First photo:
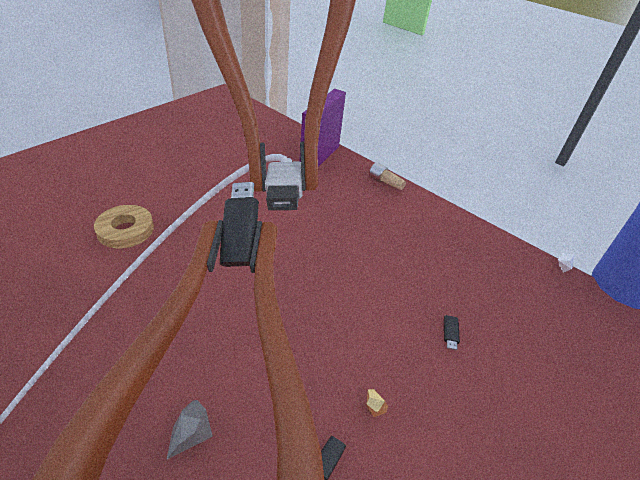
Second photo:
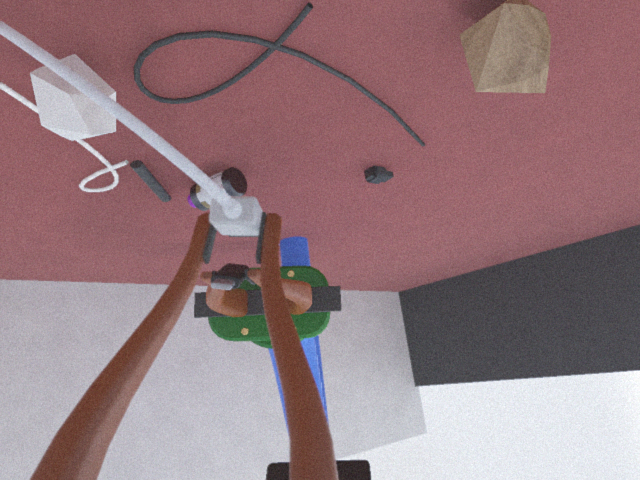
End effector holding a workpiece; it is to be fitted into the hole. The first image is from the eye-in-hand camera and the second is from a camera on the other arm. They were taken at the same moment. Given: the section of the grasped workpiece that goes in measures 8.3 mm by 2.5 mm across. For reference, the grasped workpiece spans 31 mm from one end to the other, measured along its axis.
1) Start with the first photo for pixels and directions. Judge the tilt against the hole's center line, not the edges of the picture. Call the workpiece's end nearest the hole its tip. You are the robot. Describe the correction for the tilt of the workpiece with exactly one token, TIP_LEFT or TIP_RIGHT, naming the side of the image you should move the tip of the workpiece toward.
TIP_RIGHT

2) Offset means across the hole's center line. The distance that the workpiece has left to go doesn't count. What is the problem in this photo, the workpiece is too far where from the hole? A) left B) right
A

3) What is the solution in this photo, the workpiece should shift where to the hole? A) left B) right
B

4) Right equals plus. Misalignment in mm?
-16.2 mm

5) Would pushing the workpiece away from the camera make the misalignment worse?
No

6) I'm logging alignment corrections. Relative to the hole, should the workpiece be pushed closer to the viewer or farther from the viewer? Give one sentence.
It should be pushed farther from the viewer.

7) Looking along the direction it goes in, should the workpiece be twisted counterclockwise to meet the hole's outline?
No.

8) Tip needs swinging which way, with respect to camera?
Away from the camera.

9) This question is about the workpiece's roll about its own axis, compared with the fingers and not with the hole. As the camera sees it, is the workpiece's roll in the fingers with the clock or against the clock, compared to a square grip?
against the clock

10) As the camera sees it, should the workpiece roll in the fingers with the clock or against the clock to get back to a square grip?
with the clock
